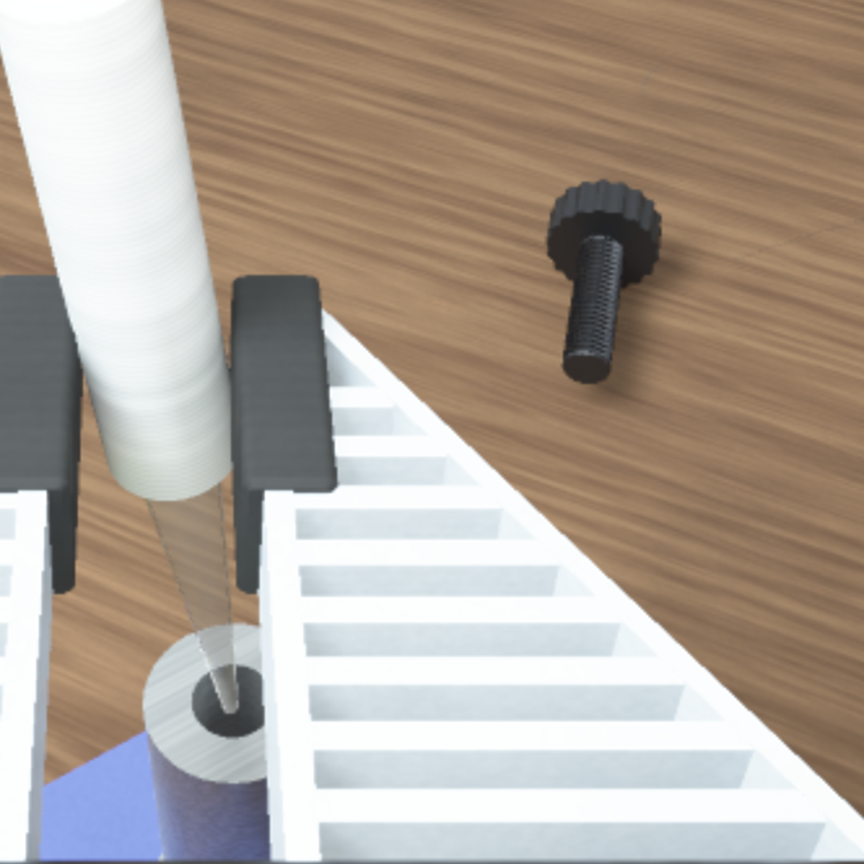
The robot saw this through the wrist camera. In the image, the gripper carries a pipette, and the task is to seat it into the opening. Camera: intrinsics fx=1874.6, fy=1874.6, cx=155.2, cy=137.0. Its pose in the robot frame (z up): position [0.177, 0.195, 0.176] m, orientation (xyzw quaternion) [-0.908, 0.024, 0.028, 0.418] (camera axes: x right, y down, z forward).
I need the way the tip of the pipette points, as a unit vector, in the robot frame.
[0.08, 0.00, -1.00]

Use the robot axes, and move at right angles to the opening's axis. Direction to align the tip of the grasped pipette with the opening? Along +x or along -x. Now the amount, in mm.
0 mm

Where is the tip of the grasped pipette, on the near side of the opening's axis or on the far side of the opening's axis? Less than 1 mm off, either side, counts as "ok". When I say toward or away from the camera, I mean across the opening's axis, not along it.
near side

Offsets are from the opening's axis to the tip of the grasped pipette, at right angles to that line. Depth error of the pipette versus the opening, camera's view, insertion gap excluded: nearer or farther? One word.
nearer

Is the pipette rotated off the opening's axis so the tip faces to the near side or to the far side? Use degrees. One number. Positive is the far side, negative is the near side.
0

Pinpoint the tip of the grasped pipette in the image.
[230, 706]

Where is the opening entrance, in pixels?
[232, 700]

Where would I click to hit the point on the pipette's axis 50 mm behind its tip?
[139, 291]

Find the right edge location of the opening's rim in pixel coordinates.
[274, 697]

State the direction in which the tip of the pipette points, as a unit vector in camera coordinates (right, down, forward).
[0.15, 0.75, 0.65]

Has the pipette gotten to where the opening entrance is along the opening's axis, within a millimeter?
no

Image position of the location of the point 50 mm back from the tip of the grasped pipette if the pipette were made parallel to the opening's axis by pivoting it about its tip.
[196, 285]

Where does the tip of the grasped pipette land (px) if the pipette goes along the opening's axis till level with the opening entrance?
[232, 728]

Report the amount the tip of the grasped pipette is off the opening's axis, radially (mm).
3 mm
